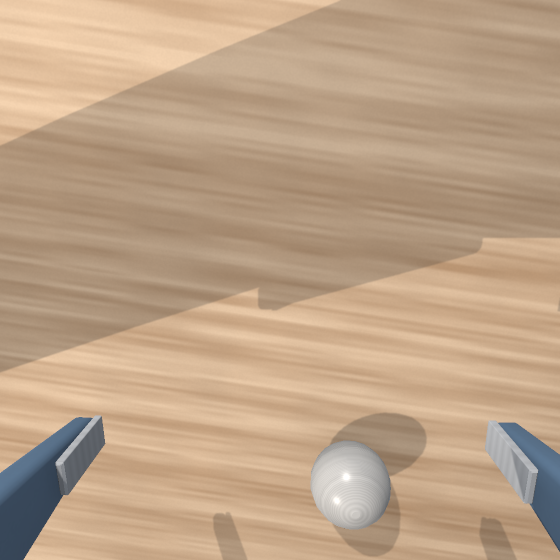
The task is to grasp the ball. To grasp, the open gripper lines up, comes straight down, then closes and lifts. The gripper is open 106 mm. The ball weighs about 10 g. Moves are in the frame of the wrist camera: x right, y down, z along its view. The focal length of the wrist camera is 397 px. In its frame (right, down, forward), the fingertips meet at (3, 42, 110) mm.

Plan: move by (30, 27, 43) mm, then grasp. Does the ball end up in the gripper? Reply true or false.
false

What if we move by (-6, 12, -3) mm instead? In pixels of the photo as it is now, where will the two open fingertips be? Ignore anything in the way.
(76, 476) and (467, 483)

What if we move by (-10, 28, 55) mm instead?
(138, 445) and (392, 449)

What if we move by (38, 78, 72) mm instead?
(254, 539) and (487, 544)

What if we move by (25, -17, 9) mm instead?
(200, 361) and (555, 364)

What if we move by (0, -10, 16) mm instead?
(126, 378) and (459, 381)

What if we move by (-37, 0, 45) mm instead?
(60, 386) and (329, 389)

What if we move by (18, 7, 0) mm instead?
(168, 455) and (551, 461)
